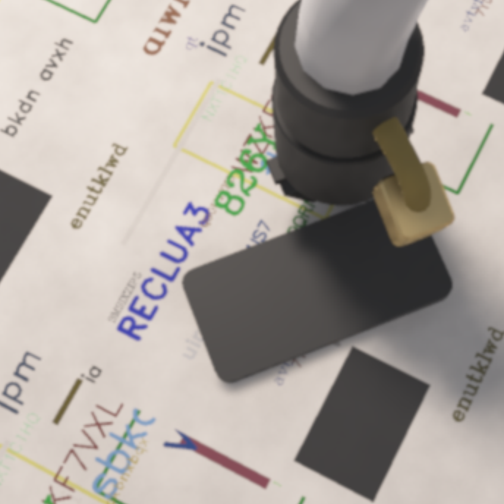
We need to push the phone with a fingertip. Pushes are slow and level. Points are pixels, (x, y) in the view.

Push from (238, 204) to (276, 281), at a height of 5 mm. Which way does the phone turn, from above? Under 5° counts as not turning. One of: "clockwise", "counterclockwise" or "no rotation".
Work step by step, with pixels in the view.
In the view, it goes mostly down.
The center of mass is at (316, 285).
The push's line passes left of the center of mass.
Pushing down, left of the center of mass, turns it counterclockwise.
Answer: counterclockwise
